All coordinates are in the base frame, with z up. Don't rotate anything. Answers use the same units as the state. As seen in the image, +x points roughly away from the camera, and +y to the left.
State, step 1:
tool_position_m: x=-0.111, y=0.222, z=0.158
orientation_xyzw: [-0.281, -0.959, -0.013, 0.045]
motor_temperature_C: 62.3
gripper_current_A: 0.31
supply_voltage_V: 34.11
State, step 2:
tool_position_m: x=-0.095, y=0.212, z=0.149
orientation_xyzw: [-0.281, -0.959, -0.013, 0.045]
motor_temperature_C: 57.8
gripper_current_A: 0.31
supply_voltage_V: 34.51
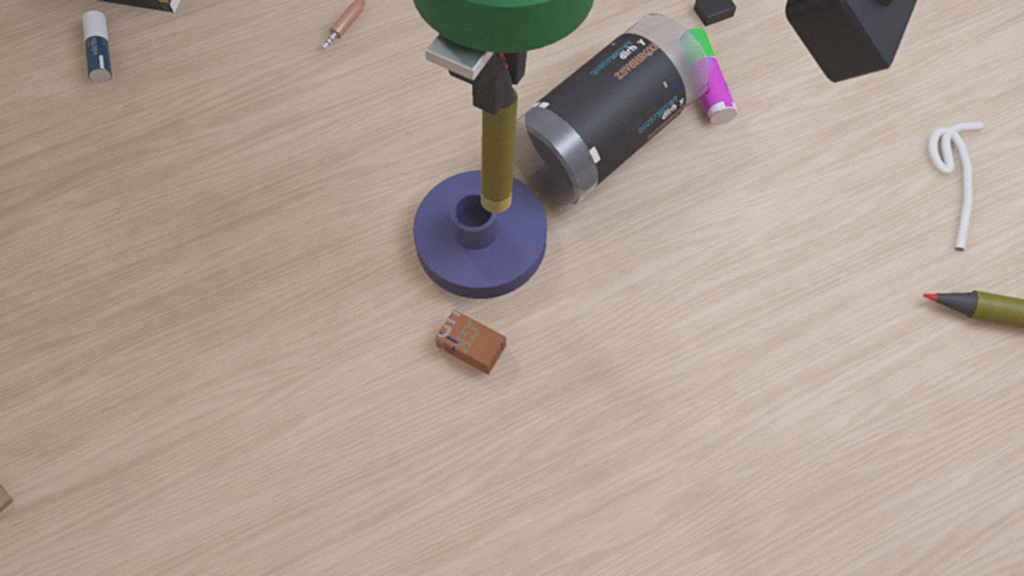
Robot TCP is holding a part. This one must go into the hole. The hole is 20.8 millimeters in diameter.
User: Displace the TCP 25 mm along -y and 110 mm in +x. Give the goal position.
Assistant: x=0.015, y=0.187, z=0.149
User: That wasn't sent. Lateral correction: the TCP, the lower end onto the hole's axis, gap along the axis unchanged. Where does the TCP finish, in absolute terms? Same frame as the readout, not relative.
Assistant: x=-0.087, y=0.224, z=0.149
